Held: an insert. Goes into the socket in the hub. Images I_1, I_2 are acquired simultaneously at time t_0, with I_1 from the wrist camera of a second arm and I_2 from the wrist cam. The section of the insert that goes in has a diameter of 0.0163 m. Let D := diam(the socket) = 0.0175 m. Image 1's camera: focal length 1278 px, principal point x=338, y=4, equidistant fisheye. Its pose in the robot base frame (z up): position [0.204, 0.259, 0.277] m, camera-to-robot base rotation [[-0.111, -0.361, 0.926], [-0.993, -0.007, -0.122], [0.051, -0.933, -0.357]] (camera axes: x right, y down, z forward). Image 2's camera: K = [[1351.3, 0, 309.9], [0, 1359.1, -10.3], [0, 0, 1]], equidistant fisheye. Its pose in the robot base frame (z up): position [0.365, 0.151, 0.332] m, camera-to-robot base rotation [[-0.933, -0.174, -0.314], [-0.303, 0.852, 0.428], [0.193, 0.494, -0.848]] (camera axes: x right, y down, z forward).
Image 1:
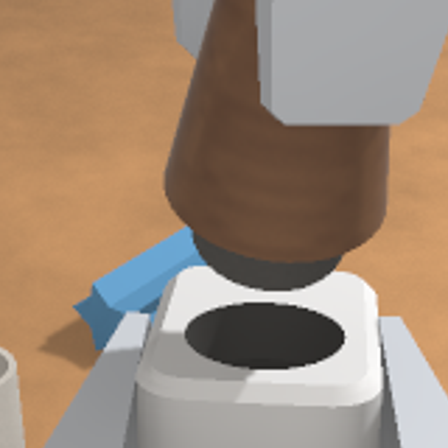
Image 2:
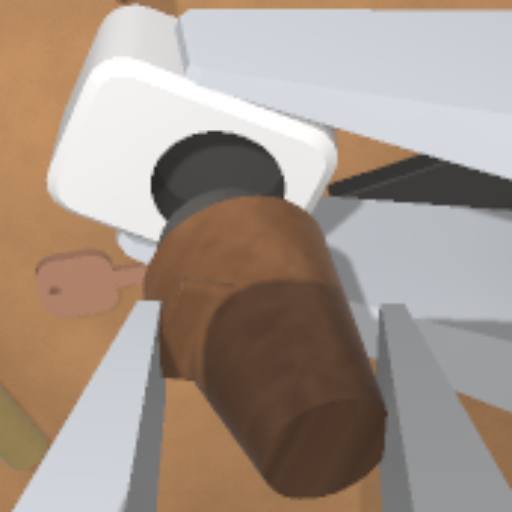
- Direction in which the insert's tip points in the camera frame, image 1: [-0.15, 0.87, 0.48]
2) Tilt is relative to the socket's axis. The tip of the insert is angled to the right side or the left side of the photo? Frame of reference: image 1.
It is angled to the left side.
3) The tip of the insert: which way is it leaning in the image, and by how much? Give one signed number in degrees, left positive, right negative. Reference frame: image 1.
6°
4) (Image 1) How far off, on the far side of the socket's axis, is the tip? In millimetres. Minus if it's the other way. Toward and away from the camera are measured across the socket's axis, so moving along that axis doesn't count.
-0.5
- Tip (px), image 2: x=218, y=240
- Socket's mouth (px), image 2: x=217, y=188
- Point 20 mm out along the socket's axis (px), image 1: x=269, y=160
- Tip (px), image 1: x=267, y=242
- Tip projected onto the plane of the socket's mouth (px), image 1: x=265, y=336
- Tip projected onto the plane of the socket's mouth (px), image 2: x=221, y=189
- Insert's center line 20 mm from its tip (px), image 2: x=272, y=344
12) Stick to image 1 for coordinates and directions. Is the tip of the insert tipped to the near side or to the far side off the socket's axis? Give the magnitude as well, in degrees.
19° to the far side
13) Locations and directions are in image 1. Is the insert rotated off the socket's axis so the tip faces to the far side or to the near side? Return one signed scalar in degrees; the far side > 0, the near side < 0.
+19
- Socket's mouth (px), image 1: x=264, y=334
